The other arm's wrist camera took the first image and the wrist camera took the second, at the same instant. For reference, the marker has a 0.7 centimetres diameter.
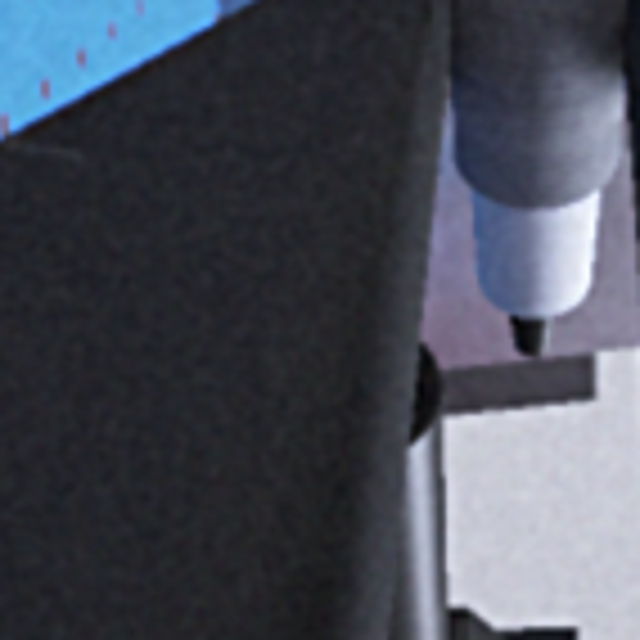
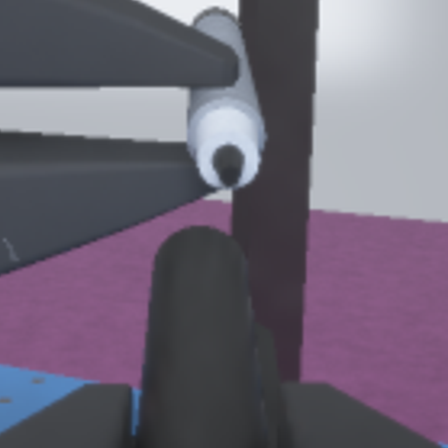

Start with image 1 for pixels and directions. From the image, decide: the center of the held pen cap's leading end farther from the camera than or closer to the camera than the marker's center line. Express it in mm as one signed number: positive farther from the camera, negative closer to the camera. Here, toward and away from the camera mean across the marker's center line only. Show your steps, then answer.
Image 1: leading end at (356, 387), marker at (532, 342)
Image 2: leading end at (199, 268), marker at (230, 176)
Let g be the gap along the axis, d the offset away from image 1's camera, and s the offset to the right in image 1
s ≈ -9.9 mm
In image 1 it looks 2.4 mm out along the axis: 0.64 g - 0.77 d - 0.07 s = 2.4
In image 2 it looks -4.0 mm across the axis (right is positive): 0.98 d + 0.19 s = -4.0
Solving: g = 0.1 mm, d = -2.2 mm
So: -2.2

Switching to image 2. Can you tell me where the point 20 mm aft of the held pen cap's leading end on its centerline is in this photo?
(200, 359)

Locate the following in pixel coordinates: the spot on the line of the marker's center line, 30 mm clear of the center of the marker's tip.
(243, 302)

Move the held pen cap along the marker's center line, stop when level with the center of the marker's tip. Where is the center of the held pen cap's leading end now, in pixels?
(199, 268)

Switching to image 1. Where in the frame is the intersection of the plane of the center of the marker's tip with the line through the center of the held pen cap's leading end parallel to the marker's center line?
(356, 385)
